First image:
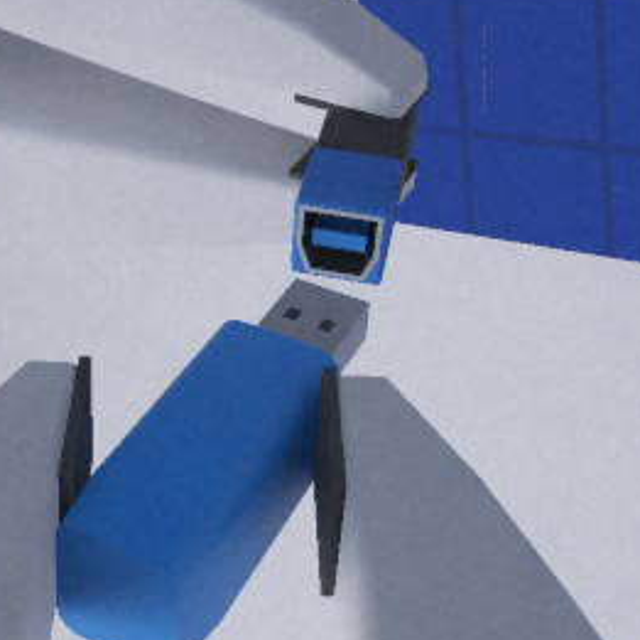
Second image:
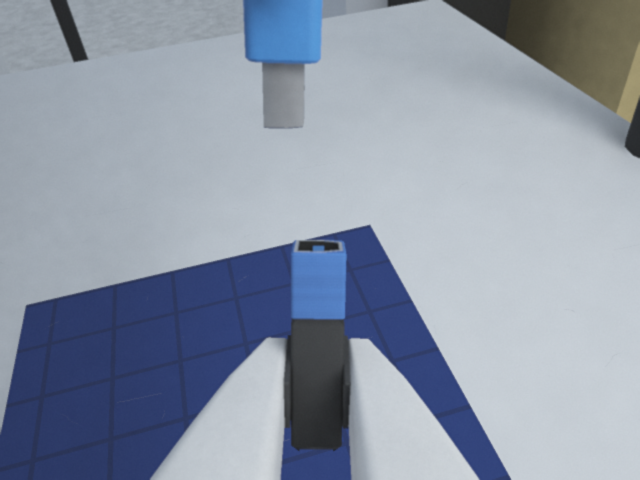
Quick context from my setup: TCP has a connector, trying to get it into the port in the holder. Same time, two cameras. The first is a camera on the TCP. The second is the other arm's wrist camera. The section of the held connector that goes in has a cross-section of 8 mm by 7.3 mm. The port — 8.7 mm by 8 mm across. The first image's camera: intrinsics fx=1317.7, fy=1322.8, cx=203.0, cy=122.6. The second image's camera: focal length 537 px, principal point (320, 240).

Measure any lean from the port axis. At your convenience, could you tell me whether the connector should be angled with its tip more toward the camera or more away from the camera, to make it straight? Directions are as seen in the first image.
Away
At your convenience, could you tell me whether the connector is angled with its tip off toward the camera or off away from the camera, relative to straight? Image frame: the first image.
Toward
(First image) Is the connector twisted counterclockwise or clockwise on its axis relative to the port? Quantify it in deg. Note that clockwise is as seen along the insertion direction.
0°
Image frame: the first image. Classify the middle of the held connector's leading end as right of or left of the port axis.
Right
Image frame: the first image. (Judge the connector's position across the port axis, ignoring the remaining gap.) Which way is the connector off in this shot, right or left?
It's off to the right.
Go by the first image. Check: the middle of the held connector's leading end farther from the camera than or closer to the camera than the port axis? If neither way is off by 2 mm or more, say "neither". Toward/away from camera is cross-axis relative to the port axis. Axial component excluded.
Closer
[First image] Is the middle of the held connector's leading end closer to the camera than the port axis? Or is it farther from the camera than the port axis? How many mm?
7 mm closer
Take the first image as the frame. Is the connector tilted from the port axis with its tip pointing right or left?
Right
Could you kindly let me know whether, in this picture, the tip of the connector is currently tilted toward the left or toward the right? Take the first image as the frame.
The tip is tilted toward the right.
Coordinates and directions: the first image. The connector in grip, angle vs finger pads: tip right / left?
Right
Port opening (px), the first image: (338, 244)
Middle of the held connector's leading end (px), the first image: (331, 318)
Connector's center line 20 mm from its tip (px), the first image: (239, 439)
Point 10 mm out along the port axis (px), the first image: (324, 292)
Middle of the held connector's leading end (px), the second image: (284, 123)
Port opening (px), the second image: (318, 246)
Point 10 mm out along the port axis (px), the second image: (319, 195)
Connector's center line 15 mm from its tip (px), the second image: (284, 39)
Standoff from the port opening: 24 mm
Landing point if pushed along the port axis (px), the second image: (285, 242)
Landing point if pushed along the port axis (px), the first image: (363, 198)
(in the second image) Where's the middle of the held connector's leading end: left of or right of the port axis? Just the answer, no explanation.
Left
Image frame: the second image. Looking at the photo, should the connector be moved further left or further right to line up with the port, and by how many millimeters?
Further right, 7 mm
